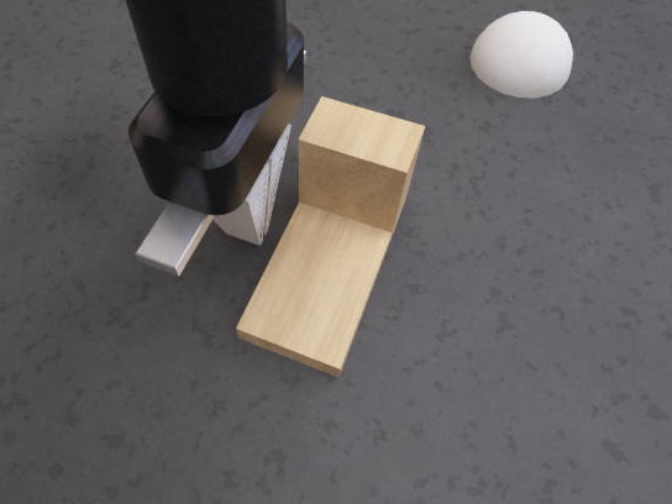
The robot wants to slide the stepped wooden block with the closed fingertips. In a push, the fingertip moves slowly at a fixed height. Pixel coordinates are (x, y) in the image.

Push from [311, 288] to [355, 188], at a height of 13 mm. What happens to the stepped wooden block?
It slides along with almost no turn.

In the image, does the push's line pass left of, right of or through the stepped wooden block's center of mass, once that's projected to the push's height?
Through it

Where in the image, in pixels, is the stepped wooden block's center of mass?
[343, 211]

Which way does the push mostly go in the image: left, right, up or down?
up
